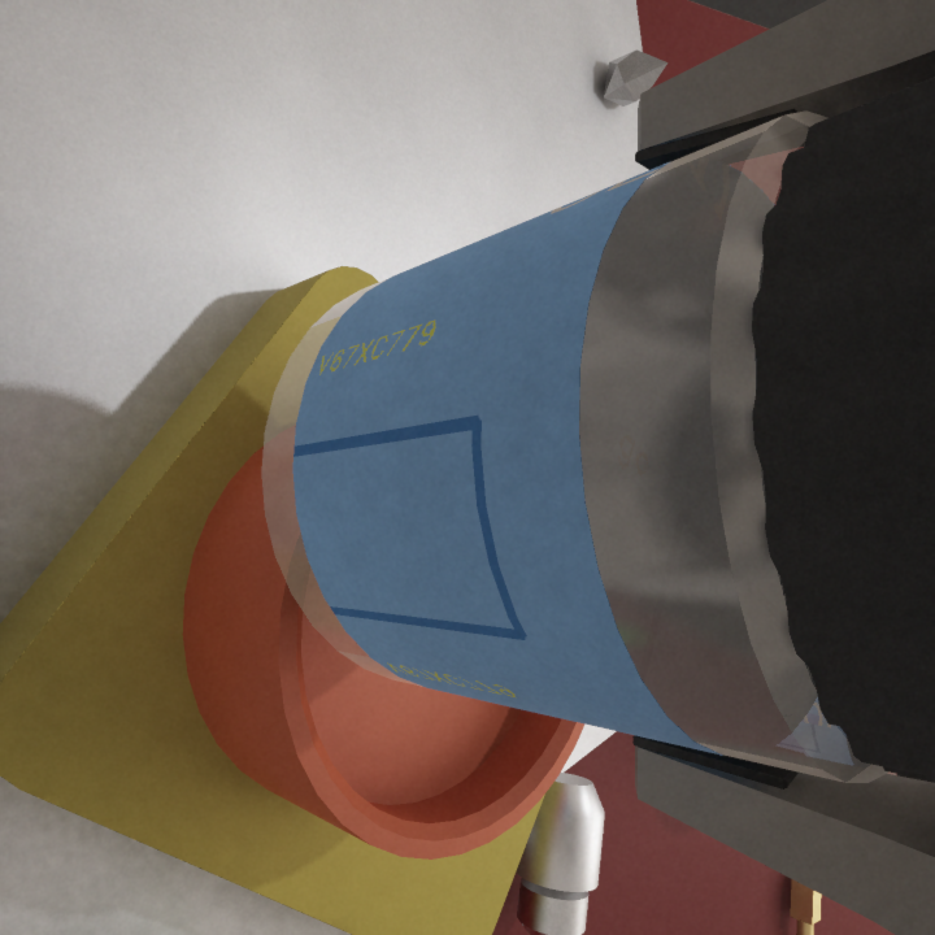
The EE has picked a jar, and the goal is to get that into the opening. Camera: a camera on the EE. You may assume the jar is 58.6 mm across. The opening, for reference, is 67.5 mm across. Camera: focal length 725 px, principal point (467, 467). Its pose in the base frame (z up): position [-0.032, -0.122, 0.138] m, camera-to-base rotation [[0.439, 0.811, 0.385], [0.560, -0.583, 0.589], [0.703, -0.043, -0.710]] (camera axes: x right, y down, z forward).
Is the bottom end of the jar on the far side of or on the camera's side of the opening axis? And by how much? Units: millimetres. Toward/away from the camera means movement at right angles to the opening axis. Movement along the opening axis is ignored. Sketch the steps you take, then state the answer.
Leading end at (433, 479), opening at (479, 615)
Gap along the axis ≈ 6.8 mm
Pushed straight in, it lands at (404, 480)
Its miss has a component of 82.8 px towards the camera
Scale that way ≈ 4.48 px/mm
Offset = 82.8 / 4.48 = 18.5 mm
So: 18.5 mm to the camera's side
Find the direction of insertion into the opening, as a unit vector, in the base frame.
[0.00, 0.00, -1.00]
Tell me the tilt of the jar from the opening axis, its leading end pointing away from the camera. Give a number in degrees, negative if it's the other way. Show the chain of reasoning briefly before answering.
If it were straight, the jar would be seen about 42° from end-on
It's seen about 42° from end-on
Its rear end leans 42 - 42 = 0°
So: 0
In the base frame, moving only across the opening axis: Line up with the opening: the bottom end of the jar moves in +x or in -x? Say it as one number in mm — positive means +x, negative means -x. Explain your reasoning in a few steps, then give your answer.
Move down in the image ≈ 21.2 mm, along [0.73, -0.68, 0.00]
Move away from the camera ≈ 18.5 mm, along [0.68, 0.73, 0.00]
x: 21.2 × 0.73 + 18.5 × 0.68 = 28.1 mm
So: 28.1
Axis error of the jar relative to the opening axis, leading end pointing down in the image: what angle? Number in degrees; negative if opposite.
1
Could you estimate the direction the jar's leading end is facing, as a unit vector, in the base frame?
[0.02, -0.01, -1.00]
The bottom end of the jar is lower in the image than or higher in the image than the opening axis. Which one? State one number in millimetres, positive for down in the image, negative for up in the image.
-21.2
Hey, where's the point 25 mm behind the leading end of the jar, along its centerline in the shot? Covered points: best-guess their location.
(566, 468)
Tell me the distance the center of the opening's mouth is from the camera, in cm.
12.6 cm
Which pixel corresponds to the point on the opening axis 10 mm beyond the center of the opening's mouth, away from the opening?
(524, 621)
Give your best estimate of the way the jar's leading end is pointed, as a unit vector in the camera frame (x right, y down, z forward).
[-0.70, 0.07, 0.71]
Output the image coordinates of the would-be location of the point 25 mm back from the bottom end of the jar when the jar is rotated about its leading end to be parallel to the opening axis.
(567, 473)
